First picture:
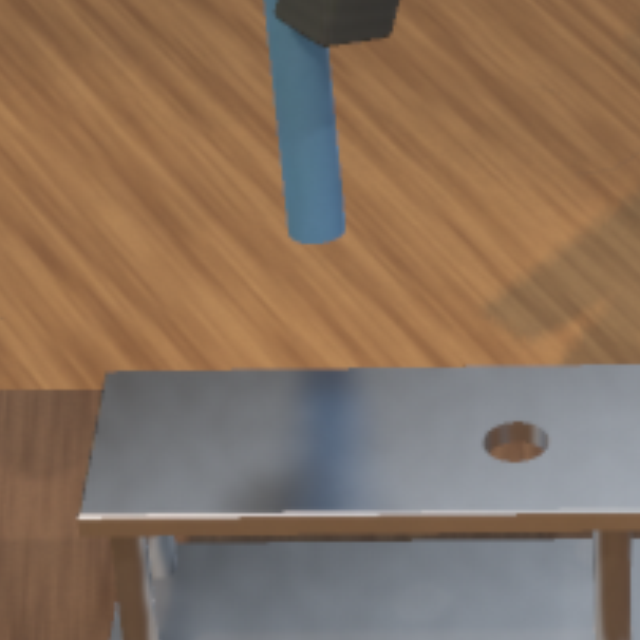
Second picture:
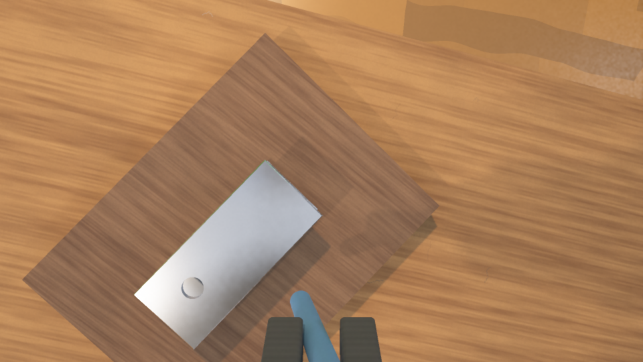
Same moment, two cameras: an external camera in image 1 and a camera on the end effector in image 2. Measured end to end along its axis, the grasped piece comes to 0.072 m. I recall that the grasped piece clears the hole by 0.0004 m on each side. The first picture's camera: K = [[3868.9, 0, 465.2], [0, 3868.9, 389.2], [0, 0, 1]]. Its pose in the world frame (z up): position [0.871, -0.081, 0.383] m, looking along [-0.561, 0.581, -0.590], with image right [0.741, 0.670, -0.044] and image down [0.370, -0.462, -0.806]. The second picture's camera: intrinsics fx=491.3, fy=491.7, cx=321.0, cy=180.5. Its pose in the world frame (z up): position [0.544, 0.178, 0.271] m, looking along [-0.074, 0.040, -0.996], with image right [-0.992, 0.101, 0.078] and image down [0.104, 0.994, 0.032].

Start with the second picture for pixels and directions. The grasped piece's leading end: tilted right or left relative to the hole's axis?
Left
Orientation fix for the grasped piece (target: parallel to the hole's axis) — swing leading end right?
Yes
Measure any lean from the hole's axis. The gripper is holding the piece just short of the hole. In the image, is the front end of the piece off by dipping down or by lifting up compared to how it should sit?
up
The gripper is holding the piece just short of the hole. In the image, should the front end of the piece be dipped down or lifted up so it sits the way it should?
down
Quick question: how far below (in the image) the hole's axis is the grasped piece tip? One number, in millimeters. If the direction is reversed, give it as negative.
3
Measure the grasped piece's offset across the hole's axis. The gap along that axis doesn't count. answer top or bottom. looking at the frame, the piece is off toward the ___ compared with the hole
bottom
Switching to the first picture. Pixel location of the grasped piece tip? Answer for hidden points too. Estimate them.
[317, 230]
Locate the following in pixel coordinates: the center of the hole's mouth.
[516, 441]
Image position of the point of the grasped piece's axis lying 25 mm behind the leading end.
[300, 70]
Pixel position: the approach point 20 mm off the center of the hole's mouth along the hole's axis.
[510, 320]
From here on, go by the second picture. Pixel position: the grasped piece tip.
[300, 300]
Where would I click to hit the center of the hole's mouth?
[192, 288]
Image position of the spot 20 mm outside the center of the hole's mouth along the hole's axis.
[182, 301]
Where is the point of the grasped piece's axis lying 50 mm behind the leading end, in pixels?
[321, 355]
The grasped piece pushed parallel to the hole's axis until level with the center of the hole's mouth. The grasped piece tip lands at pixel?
[299, 292]
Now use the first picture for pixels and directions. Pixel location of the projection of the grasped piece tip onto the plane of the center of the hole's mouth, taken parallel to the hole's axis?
[323, 304]
